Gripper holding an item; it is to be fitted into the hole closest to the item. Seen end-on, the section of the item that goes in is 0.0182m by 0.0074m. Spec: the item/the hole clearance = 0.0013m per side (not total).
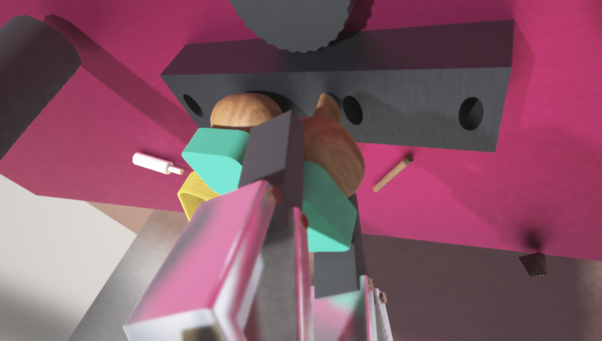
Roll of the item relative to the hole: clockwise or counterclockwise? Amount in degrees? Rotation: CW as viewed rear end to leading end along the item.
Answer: Counterclockwise, 15.8°
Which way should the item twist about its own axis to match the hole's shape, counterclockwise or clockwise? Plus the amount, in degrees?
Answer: Clockwise, 15.8°
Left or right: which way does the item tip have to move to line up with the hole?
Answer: Right
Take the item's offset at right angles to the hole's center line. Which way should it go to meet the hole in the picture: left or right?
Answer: Right
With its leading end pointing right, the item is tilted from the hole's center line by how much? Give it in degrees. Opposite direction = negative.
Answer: -4.2
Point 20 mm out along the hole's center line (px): (341, 140)
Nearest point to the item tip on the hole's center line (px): (351, 115)
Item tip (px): (331, 105)
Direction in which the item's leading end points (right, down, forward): [0.26, -0.78, 0.57]
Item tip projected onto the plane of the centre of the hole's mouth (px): (333, 101)
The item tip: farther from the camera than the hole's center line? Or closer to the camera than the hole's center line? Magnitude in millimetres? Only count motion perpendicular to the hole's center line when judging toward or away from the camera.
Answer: Closer, 1.1 mm
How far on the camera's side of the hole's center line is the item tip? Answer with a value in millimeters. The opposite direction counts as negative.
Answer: 1.1
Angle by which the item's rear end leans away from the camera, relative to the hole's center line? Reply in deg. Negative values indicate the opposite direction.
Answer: -4.4
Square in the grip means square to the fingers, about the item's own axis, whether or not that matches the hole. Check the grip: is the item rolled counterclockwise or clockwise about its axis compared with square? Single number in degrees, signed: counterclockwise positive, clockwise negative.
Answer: 2.7
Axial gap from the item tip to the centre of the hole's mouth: 3.2 mm
